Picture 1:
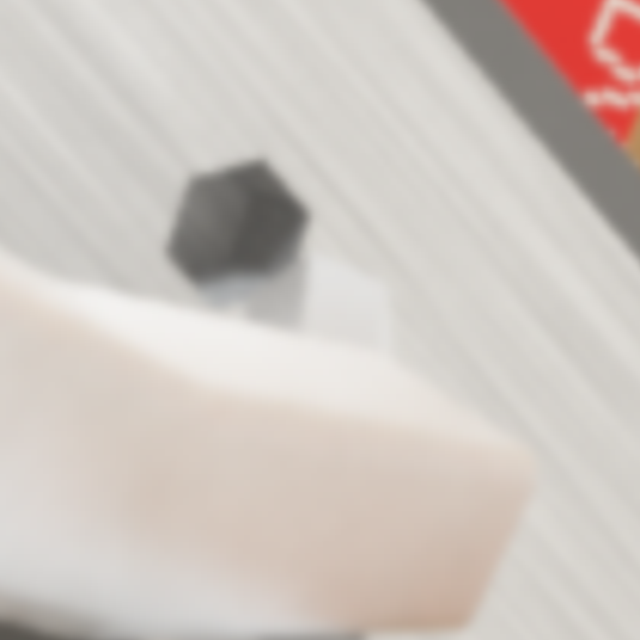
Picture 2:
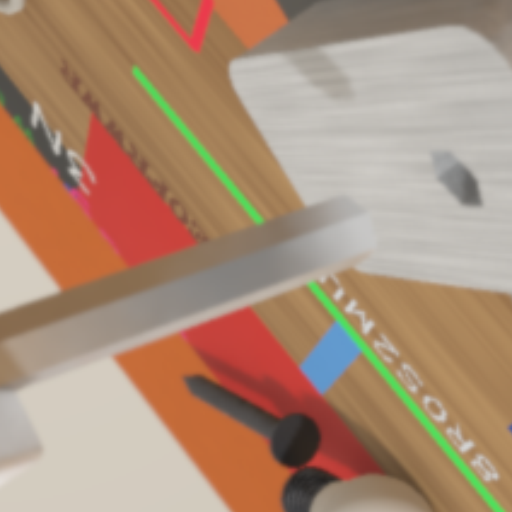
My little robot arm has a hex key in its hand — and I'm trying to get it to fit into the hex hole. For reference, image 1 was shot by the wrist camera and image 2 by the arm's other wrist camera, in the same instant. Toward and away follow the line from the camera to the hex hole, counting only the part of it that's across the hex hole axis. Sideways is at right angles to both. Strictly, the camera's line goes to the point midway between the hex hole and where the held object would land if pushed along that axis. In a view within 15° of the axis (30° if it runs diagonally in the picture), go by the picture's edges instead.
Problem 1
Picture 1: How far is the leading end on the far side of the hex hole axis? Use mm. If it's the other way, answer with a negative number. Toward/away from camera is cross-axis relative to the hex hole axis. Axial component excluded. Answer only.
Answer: 1.4
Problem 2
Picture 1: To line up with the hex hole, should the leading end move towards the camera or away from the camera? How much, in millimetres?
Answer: 1.4 mm towards
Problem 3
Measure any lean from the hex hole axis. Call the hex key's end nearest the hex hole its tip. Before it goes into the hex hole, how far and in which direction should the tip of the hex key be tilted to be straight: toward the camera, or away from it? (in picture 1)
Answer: 18° toward the camera
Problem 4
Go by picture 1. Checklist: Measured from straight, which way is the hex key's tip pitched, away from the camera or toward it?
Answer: The tip is pitched 18° away from the camera.
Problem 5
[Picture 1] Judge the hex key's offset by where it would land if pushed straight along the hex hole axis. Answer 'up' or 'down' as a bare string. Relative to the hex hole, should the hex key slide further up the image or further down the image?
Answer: up
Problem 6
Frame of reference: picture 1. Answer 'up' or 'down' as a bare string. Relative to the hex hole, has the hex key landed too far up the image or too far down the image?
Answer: down
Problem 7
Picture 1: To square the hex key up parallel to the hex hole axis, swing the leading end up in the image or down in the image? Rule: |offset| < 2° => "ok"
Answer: Down
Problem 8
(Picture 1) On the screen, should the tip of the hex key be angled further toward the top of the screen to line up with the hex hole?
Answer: No
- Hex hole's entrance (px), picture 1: (238, 234)
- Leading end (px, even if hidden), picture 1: (320, 326)
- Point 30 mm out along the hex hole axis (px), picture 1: (453, 346)
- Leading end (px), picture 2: (355, 228)
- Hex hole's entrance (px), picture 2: (456, 178)
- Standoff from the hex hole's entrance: 12.0 mm
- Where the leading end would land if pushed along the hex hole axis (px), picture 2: (439, 166)
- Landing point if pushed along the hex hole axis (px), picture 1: (241, 282)
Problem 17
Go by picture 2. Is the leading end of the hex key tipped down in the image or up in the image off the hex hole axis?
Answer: Down
